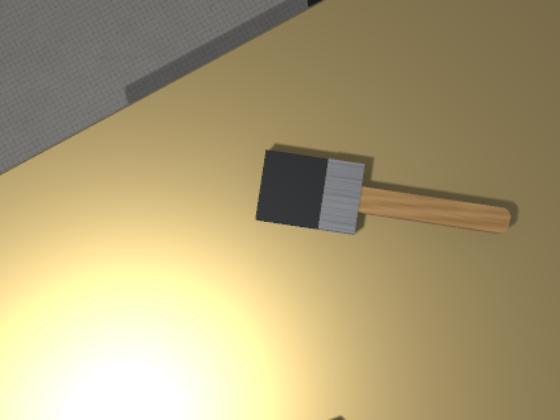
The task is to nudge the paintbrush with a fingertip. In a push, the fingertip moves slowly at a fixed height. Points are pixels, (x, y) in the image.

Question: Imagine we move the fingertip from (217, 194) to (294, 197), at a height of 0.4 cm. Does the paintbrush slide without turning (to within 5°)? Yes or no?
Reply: Yes
